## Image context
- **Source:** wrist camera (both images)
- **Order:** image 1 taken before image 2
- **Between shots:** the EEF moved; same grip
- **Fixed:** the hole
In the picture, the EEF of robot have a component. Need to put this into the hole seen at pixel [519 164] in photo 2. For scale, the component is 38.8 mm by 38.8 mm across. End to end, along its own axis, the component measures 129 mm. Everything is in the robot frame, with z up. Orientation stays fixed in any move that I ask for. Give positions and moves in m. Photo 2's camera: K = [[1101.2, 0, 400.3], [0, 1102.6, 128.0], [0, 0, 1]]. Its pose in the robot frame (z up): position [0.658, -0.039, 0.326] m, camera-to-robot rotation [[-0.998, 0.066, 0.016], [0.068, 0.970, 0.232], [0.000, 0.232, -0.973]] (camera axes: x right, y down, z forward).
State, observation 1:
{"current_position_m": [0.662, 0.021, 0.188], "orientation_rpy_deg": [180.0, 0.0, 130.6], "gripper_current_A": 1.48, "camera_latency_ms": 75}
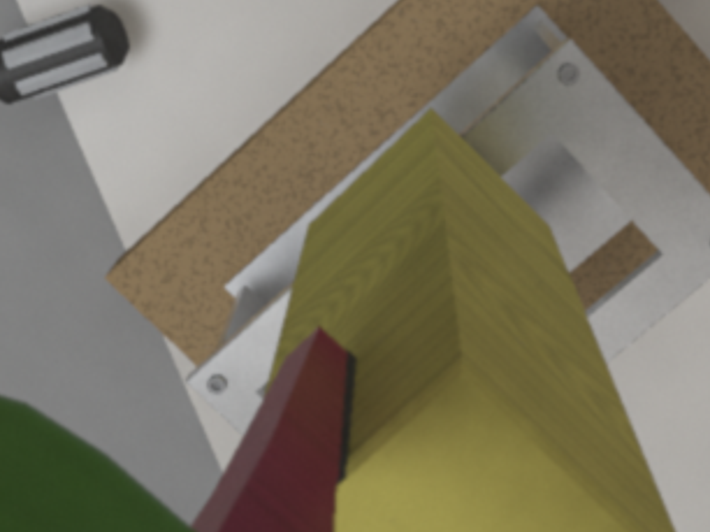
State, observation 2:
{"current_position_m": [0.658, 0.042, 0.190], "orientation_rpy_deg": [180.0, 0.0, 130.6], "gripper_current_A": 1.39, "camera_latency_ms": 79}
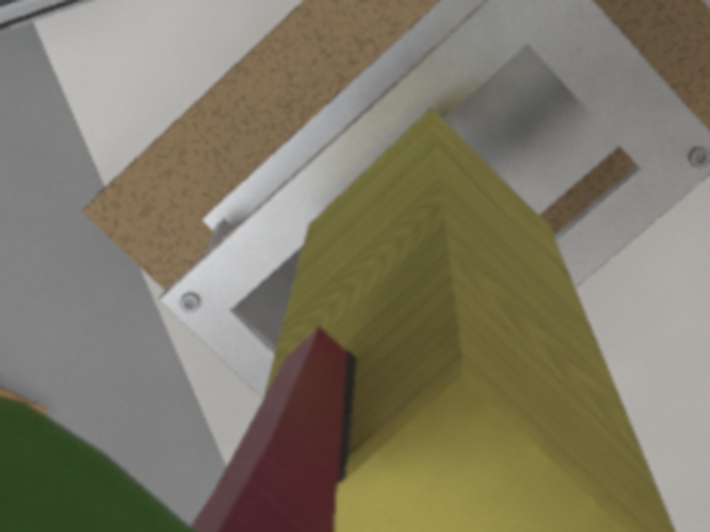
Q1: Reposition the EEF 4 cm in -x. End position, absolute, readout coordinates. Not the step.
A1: [0.618, 0.042, 0.190]
